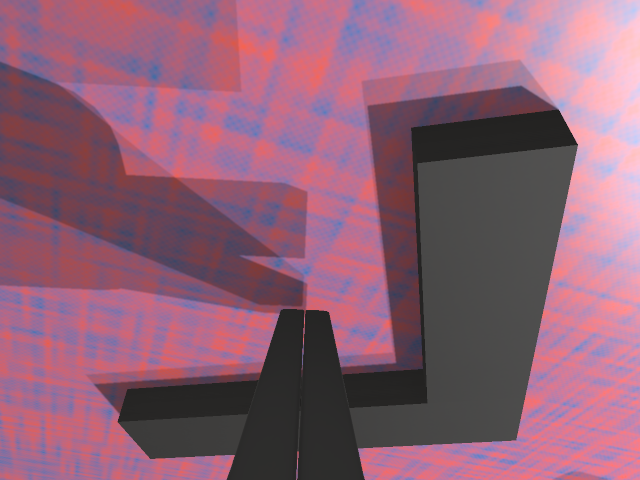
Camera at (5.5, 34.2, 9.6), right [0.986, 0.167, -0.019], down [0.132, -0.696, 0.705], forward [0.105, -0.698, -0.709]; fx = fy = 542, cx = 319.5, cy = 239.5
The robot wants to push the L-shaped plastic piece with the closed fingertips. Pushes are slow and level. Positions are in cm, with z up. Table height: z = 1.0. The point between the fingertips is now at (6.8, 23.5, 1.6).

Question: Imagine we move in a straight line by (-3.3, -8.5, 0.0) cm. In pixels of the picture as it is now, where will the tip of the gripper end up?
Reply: (175, 455)

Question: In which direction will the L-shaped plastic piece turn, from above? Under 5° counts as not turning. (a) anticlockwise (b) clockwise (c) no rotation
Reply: a

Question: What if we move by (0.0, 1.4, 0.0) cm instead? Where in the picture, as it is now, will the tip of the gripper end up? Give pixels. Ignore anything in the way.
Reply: (313, 283)
